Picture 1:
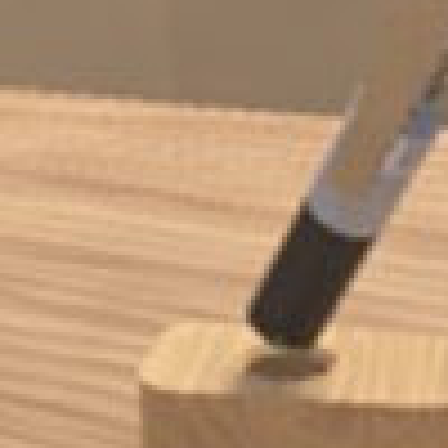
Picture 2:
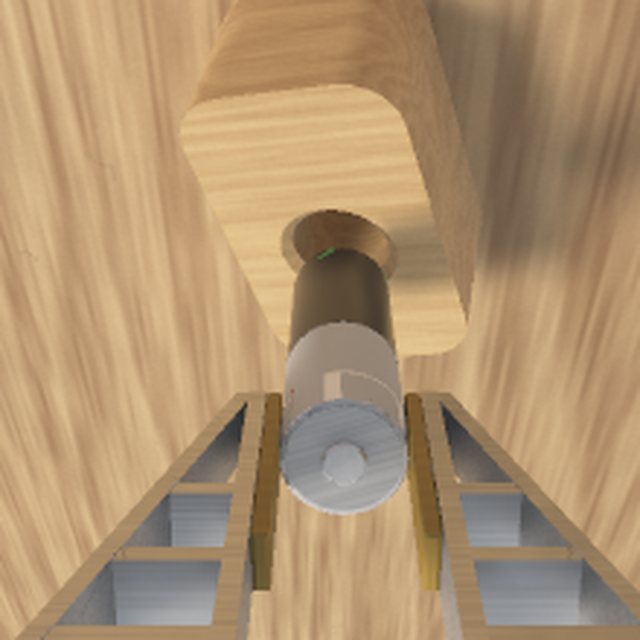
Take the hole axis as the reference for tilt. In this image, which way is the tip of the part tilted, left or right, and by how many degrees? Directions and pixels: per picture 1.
Left, 21.5 degrees
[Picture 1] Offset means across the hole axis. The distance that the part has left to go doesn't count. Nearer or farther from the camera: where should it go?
farther
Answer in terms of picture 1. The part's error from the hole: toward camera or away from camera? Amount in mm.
Toward camera, 1.5 mm.
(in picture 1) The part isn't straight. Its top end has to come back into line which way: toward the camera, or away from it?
away
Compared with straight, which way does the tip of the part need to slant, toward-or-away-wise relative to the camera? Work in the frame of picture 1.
Toward the camera
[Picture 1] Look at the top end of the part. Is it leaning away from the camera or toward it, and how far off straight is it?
Toward the camera, 20.9 degrees
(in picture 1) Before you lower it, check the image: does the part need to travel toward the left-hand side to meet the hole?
No
